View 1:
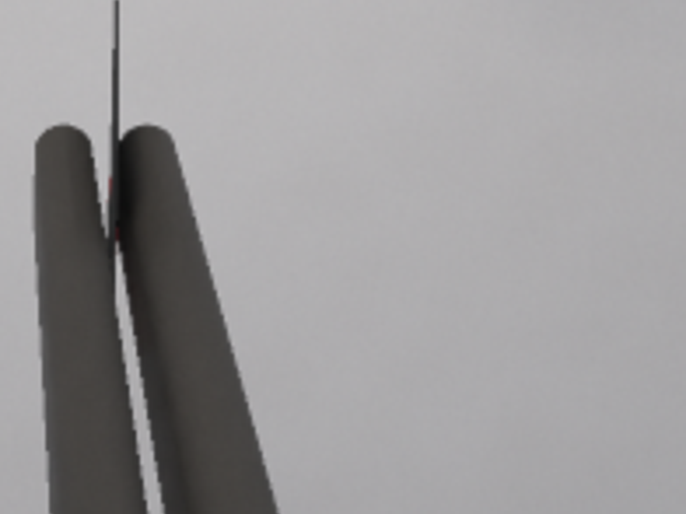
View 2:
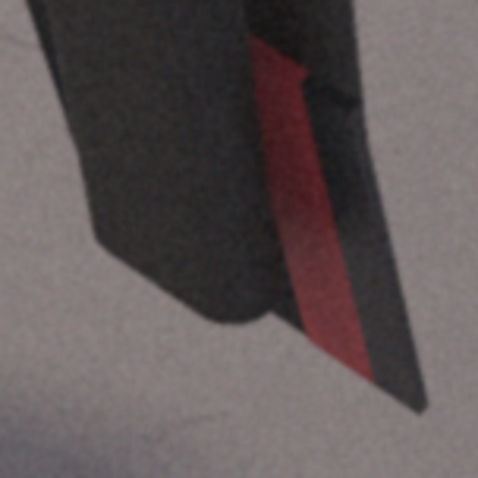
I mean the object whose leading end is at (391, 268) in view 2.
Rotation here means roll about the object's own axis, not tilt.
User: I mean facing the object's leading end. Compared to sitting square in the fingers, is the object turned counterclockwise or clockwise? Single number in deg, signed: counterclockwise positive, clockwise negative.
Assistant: +5.6
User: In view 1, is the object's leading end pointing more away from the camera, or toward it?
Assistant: Away
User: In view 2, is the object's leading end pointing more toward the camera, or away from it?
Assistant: Toward
